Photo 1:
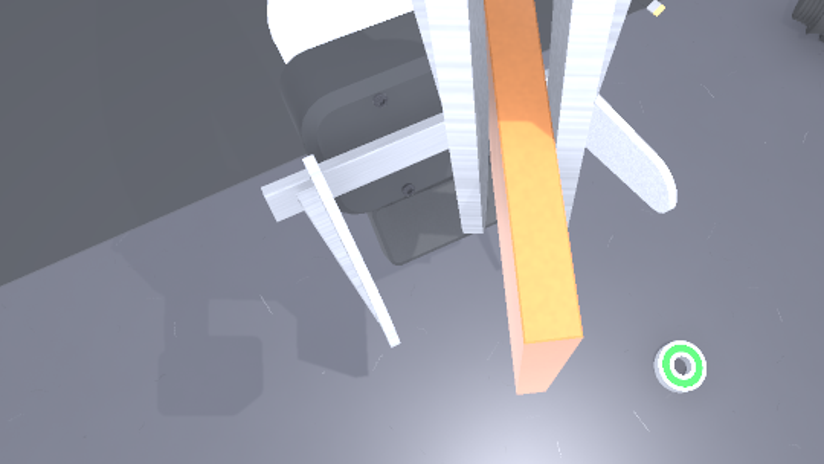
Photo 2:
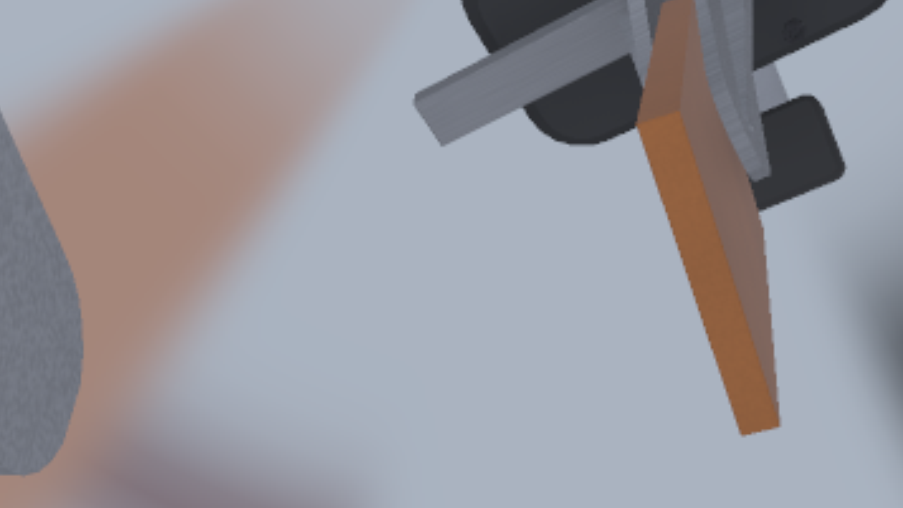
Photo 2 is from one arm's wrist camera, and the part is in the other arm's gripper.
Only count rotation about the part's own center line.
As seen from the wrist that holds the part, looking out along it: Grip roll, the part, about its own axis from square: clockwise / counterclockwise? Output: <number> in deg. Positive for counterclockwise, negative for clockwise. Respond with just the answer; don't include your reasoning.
8
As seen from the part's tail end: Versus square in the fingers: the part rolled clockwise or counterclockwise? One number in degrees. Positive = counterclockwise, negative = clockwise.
8
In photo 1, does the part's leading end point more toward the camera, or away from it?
away
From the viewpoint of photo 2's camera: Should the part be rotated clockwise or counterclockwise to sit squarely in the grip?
counterclockwise
